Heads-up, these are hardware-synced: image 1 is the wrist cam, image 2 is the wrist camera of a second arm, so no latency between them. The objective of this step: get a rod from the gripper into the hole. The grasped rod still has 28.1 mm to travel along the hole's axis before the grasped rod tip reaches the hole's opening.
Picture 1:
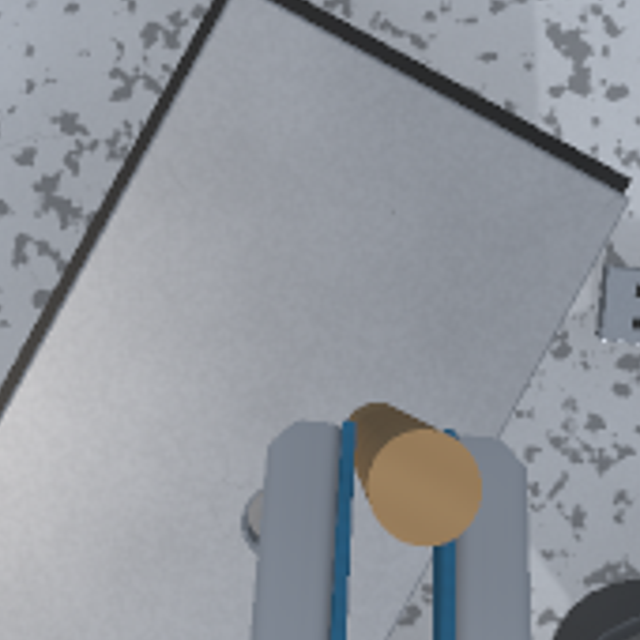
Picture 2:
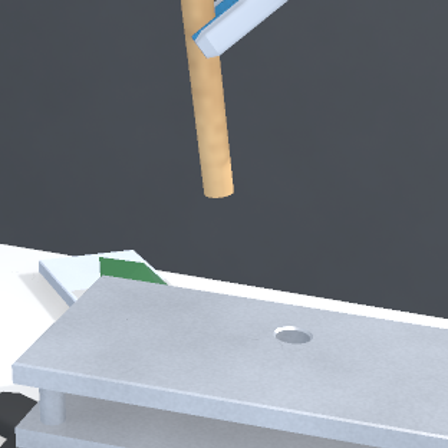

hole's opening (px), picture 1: [280, 523]
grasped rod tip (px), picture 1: [377, 436]
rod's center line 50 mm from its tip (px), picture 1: [416, 478]
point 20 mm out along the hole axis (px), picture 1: [277, 582]
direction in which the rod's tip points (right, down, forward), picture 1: [0.00, 0.16, 0.99]
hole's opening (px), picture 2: [293, 335]
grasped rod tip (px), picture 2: [218, 192]
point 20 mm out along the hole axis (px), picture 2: [302, 244]
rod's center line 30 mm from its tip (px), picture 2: [201, 35]
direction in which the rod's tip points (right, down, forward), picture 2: [0.07, 0.85, 0.52]
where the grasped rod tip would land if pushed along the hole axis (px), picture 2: [211, 321]
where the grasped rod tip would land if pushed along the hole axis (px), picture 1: [364, 378]

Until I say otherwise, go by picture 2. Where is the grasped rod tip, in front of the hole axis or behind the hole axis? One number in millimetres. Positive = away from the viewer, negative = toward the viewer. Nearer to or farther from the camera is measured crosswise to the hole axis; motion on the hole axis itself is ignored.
3.7

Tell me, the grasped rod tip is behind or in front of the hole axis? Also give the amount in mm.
behind, 3.7 mm

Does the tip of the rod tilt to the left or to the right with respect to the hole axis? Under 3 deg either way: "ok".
right

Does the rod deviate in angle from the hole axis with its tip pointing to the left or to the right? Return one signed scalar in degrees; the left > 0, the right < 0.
-9.1

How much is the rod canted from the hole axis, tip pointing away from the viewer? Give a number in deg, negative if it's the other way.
3.2
